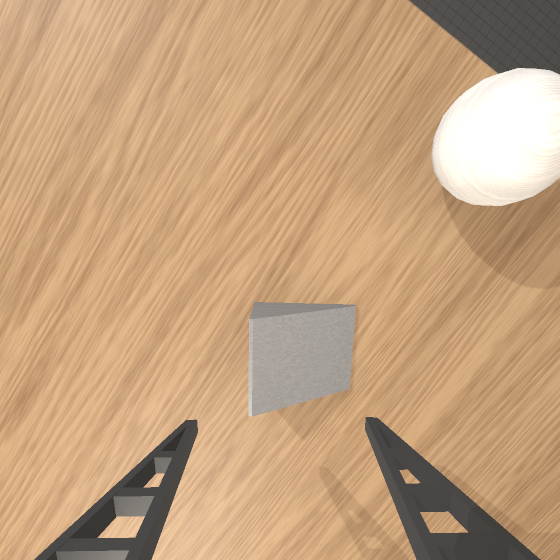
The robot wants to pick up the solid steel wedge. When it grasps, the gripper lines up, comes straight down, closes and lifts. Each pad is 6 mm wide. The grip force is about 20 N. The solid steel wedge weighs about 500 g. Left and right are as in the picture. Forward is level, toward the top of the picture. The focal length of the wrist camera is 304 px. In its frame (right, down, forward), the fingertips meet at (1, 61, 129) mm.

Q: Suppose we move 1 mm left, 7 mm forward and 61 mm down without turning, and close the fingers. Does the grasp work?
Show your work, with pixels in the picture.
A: Open fingertips: (221, 349) and (336, 348)
Their height above the table: 7 mm
Way in: a finger hits the solid steel wedge at (337, 344).
Answer: No.

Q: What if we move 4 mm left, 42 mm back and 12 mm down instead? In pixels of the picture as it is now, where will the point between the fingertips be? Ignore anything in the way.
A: (272, 485)

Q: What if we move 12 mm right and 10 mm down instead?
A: (306, 409)

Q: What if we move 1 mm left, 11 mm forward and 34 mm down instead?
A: (278, 363)

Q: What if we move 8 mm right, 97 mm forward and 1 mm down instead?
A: (304, 186)

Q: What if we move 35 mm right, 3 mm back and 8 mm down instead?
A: (359, 418)

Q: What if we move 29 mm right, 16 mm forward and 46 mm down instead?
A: (333, 345)

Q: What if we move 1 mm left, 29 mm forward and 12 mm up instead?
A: (279, 375)
